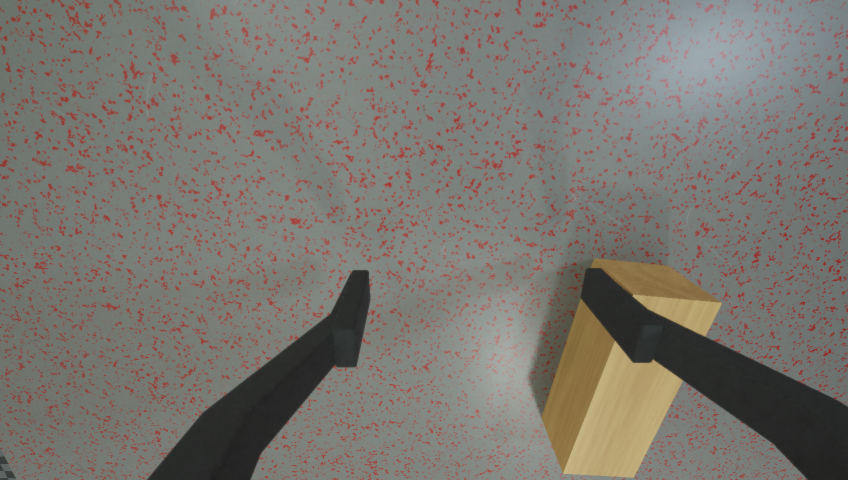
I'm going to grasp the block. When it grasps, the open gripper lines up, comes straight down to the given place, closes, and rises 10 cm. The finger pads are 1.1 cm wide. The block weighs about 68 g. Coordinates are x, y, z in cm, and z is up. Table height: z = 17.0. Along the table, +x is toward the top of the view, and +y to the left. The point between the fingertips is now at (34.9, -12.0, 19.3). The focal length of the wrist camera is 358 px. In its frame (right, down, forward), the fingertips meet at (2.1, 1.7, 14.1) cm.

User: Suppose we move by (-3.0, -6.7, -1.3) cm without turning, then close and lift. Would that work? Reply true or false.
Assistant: true

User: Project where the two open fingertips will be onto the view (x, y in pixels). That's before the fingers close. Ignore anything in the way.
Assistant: (523, 325) and (702, 323)

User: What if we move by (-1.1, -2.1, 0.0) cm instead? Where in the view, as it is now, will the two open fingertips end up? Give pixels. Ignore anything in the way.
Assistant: (423, 308) and (628, 306)

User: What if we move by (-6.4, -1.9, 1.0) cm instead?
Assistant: (419, 425) and (610, 422)

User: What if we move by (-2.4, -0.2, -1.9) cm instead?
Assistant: (382, 309) and (561, 307)
